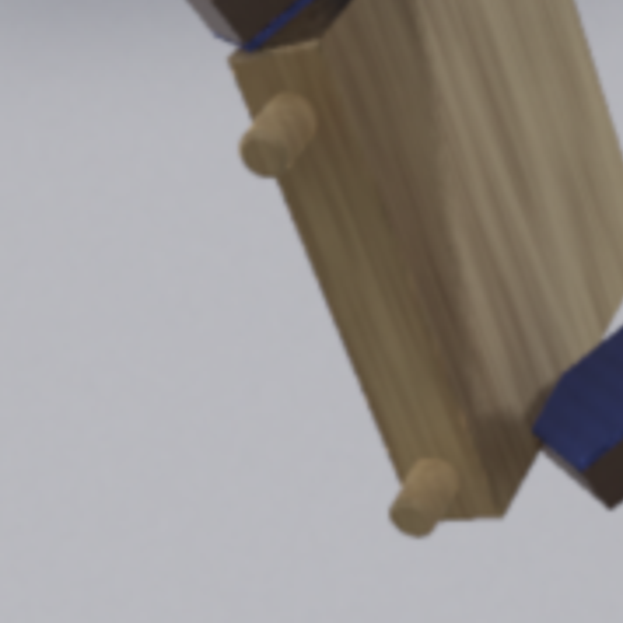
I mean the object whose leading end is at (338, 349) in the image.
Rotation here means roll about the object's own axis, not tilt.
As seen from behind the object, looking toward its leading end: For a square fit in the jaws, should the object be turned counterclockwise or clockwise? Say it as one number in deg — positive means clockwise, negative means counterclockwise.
18.9

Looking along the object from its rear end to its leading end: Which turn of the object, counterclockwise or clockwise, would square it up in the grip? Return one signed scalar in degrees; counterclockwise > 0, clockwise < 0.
-18.9

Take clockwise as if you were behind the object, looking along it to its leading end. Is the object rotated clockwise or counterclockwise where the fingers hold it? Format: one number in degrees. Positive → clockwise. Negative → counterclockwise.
-18.9

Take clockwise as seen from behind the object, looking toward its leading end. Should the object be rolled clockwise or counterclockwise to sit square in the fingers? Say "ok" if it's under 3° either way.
Clockwise
